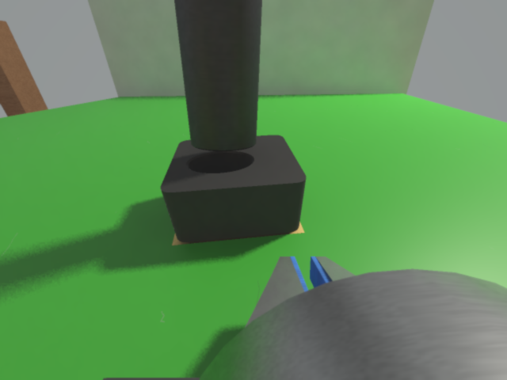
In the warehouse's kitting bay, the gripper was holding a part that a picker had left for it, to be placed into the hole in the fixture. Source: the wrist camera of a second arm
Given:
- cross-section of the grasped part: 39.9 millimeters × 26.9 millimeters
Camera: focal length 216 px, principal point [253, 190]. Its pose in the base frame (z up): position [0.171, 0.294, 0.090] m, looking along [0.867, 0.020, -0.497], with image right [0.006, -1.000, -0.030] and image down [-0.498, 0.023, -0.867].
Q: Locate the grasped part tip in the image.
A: [224, 144]
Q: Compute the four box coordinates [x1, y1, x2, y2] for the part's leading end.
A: [192, 138, 254, 151]
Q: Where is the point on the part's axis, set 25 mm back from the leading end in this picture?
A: [222, 100]
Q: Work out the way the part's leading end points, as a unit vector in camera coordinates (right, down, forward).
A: [-0.03, 0.86, 0.51]
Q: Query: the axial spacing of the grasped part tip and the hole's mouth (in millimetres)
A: 8.7
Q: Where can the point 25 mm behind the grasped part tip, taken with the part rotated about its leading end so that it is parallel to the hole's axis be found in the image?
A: [219, 101]
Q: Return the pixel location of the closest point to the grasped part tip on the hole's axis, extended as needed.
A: [219, 148]
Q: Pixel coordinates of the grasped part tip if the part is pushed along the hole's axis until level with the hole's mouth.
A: [225, 156]
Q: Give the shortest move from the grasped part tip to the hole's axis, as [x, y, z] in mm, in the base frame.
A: [-5.7, 2.4, -0.5]
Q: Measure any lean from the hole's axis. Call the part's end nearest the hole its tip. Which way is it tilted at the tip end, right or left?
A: left
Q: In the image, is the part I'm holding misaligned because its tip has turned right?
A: No
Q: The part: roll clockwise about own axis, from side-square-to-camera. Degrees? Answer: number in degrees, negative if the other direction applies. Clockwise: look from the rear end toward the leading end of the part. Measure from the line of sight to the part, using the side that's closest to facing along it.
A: -2
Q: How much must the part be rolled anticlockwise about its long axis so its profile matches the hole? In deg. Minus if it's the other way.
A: -3
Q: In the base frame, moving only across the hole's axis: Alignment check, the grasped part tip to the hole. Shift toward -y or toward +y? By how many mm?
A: 2.4 mm +y
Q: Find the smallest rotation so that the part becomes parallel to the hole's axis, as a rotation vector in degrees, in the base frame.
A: [-3, -5, 0]
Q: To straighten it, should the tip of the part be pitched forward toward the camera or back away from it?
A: The tip should be pitched back away from the camera.
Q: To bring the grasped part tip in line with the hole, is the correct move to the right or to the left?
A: Left
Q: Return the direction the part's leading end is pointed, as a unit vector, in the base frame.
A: [0.01, 0.06, -1.00]
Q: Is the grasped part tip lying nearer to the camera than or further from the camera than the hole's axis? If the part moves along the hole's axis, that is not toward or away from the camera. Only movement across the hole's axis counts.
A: Further
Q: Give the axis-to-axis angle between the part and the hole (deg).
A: 6
